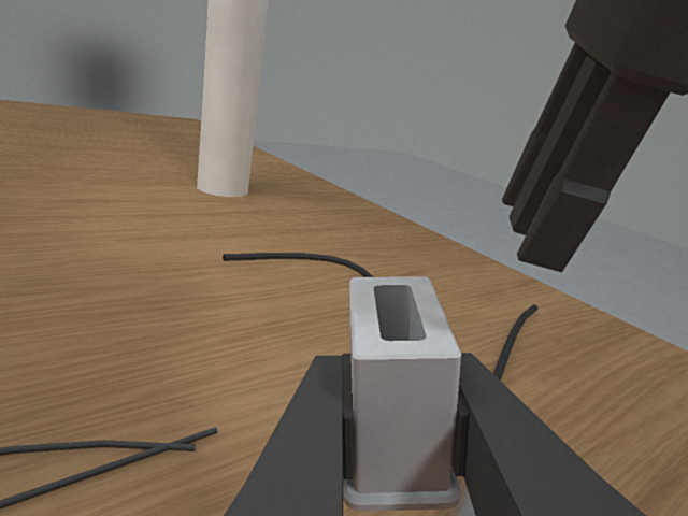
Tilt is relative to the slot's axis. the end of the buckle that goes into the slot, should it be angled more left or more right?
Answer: right
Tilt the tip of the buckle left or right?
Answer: Right
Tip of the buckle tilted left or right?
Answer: Left
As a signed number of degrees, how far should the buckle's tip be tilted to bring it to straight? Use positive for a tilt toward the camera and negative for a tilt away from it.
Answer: +11°
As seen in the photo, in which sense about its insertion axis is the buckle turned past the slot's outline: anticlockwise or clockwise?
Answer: clockwise
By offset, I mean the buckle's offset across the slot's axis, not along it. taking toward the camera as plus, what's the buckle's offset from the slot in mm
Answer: +3.0 mm
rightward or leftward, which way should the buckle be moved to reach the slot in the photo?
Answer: leftward
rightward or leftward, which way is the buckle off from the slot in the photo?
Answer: rightward
